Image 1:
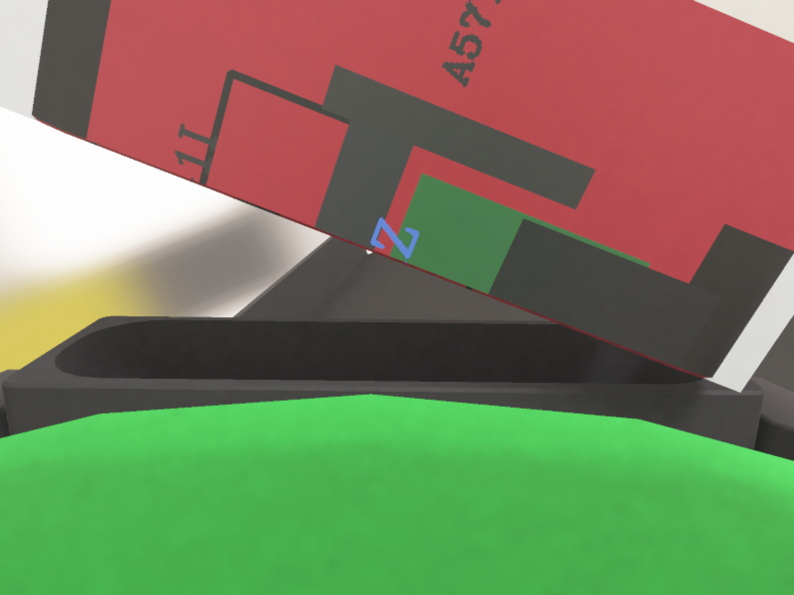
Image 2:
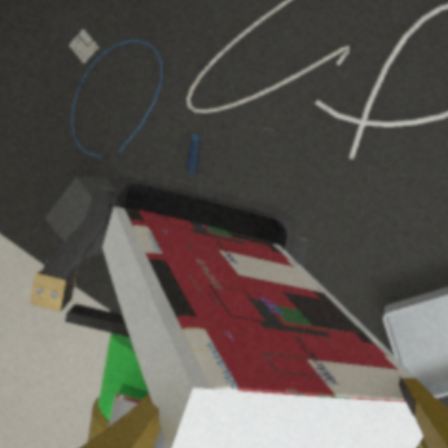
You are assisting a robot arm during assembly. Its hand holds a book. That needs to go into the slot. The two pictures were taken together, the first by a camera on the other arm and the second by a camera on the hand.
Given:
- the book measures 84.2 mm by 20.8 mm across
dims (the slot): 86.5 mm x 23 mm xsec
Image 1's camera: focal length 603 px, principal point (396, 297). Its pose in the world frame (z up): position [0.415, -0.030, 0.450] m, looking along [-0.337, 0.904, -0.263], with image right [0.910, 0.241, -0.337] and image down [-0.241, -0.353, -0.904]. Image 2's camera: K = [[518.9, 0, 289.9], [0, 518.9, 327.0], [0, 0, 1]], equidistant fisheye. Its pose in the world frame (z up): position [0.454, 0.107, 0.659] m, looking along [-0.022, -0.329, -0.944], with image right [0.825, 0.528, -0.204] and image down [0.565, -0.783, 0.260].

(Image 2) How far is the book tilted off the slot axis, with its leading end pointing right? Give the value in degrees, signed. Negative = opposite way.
-17

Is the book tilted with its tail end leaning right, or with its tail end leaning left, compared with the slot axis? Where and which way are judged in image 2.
Right

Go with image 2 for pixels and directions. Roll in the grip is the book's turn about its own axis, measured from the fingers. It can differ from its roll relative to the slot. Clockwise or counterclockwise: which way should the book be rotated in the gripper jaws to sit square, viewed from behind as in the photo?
Counterclockwise

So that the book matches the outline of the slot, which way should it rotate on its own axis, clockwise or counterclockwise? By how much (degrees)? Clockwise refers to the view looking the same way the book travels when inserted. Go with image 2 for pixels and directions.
4 degrees counterclockwise

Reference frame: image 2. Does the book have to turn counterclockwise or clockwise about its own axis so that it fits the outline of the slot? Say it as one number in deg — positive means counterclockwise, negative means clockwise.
4

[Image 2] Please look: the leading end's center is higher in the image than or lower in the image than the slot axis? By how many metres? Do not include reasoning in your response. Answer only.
0.0075 m lower

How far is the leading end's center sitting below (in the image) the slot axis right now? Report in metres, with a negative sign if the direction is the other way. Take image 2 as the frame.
0.0075

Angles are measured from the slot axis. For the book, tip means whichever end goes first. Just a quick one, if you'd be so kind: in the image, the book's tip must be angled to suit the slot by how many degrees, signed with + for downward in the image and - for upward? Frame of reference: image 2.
+12°

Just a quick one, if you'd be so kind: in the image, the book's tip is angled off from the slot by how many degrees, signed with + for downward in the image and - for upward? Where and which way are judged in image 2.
-12°
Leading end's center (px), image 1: (390, 231)
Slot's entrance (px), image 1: (386, 347)
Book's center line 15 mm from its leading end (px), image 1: (438, 107)
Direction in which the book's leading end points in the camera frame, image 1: [-0.35, 0.87, 0.35]
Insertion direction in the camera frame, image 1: [-0.01, 0.96, 0.27]
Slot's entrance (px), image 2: (201, 223)
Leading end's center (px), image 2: (196, 245)
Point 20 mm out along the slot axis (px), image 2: (199, 230)
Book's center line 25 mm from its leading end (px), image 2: (212, 268)
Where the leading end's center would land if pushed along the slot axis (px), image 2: (197, 238)
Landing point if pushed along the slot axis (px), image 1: (388, 369)
